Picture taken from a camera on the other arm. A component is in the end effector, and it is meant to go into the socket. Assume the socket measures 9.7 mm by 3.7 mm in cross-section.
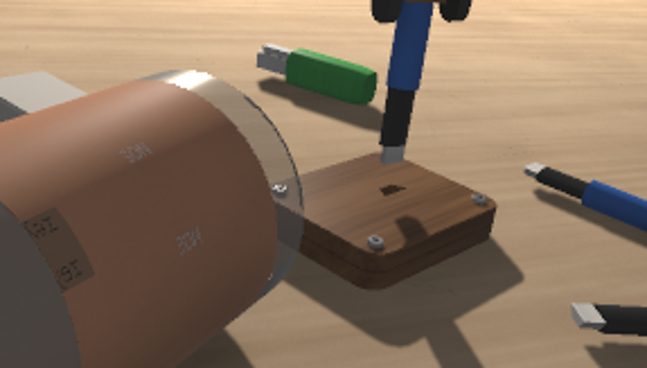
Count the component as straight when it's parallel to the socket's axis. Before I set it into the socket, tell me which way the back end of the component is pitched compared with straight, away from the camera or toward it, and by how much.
Away from the camera by 5.6°

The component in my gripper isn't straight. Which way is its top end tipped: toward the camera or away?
Away from the camera.

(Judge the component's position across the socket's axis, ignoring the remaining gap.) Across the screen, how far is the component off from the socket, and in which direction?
1.8 mm to the left

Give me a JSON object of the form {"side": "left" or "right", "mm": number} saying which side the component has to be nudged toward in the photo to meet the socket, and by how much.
{"side": "right", "mm": 1.8}

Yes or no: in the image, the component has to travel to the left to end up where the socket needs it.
No
